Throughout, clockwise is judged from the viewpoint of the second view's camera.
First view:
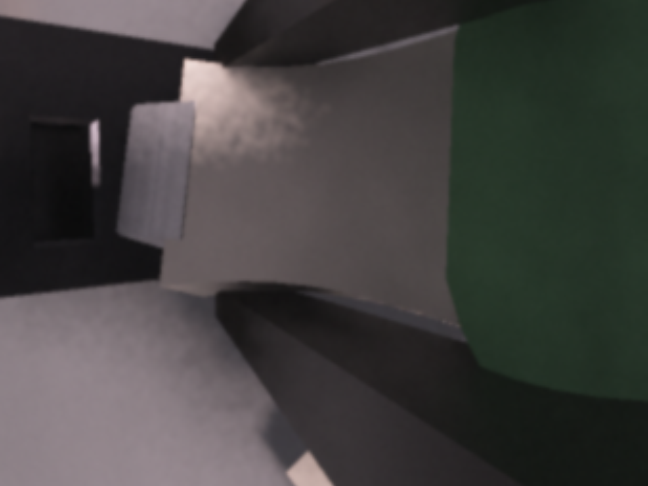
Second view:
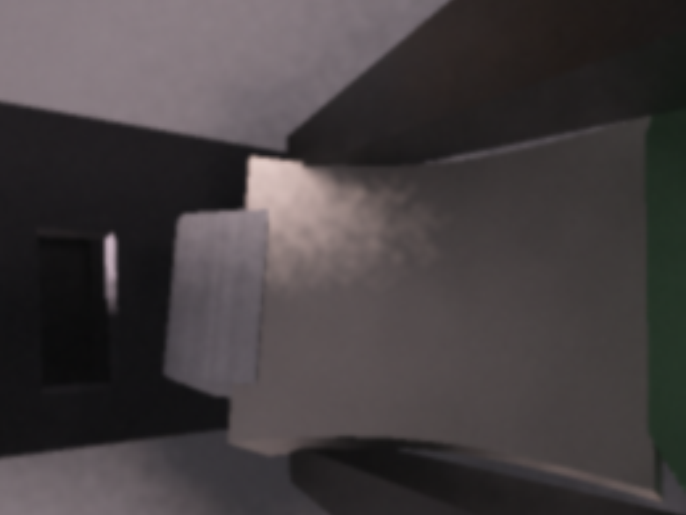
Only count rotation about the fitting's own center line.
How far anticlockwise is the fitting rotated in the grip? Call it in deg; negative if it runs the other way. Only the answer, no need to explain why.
-13
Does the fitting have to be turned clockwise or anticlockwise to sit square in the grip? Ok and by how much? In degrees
anticlockwise, 13°
